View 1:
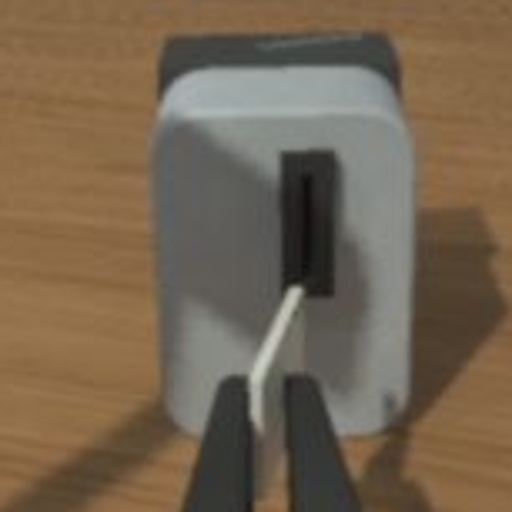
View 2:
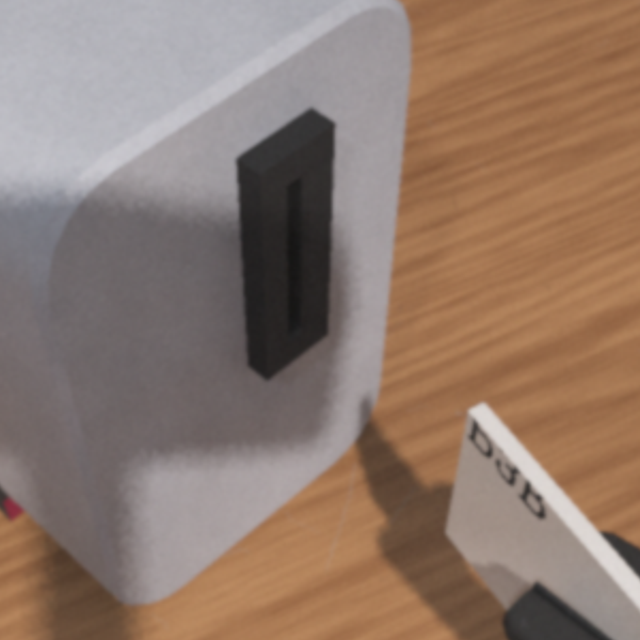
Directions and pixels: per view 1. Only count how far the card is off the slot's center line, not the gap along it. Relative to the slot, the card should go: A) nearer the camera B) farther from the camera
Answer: A
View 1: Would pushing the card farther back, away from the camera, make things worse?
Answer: Yes
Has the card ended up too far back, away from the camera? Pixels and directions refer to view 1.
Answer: Yes
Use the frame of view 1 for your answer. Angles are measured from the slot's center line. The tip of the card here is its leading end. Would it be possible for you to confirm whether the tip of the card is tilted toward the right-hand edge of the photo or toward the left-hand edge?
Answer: It is tilted toward the right-hand edge.
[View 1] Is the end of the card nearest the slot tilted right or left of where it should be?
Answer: right
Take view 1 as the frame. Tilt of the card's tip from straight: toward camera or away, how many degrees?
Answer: Away, 2°
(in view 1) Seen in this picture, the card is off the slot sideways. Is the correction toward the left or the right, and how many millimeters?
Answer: Toward the right, 4 mm
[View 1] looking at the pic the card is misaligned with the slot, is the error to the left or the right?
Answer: to the left
